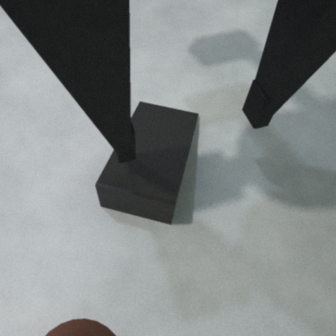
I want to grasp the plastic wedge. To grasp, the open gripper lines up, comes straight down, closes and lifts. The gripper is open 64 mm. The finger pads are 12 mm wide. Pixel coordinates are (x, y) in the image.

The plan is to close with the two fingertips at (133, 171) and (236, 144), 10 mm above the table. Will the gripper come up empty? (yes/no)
yes
